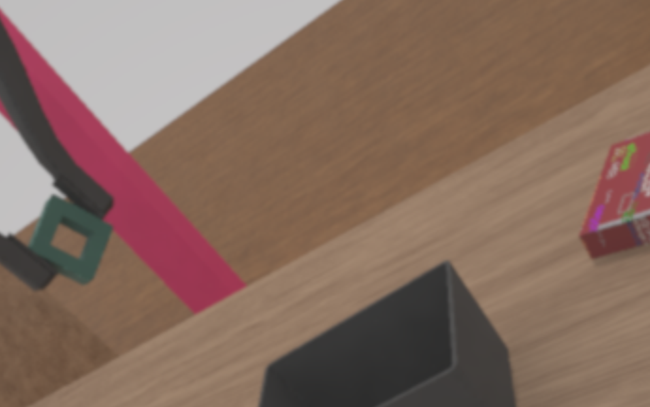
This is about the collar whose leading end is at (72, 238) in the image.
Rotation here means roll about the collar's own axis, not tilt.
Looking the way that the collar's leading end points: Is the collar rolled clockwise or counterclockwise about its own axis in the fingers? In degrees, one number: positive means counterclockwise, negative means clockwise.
-15
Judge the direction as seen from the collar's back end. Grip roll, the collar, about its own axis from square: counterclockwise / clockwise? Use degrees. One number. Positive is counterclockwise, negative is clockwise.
-15
